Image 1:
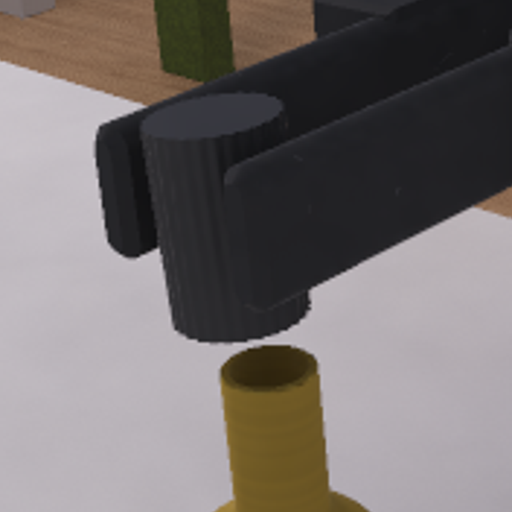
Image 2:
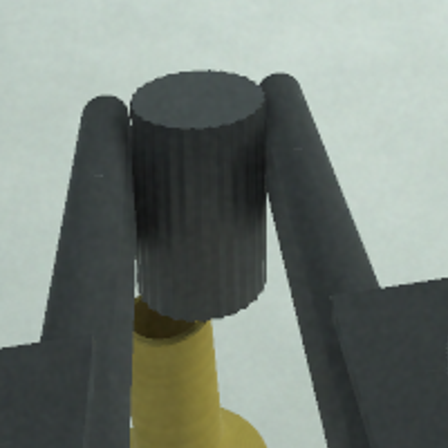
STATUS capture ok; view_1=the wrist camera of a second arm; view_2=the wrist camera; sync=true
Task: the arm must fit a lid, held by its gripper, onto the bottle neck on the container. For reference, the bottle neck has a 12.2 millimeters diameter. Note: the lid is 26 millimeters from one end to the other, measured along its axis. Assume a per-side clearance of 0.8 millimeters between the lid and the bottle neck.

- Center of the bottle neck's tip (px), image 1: (268, 367)
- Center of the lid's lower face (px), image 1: (241, 313)
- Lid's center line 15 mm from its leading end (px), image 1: (224, 200)
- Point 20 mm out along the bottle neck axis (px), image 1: (252, 218)
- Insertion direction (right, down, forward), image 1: [0.12, 0.91, 0.40]
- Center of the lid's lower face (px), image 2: (202, 277)
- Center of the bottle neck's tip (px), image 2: (165, 312)
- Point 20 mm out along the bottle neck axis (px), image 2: (150, 177)
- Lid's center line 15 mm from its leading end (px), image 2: (199, 174)
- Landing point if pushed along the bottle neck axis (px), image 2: (206, 312)
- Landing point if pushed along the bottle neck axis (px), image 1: (245, 350)
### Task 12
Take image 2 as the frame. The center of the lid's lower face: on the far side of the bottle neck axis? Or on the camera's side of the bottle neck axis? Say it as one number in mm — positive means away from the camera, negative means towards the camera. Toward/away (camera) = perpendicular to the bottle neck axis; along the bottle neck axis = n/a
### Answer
-1.4
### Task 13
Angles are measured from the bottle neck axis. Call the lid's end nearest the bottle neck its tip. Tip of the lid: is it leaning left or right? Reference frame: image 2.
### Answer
Left.
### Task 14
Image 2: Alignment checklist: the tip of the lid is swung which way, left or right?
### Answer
left
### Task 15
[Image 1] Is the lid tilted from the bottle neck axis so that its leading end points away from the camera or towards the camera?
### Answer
Towards
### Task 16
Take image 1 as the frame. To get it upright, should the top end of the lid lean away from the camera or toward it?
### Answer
toward
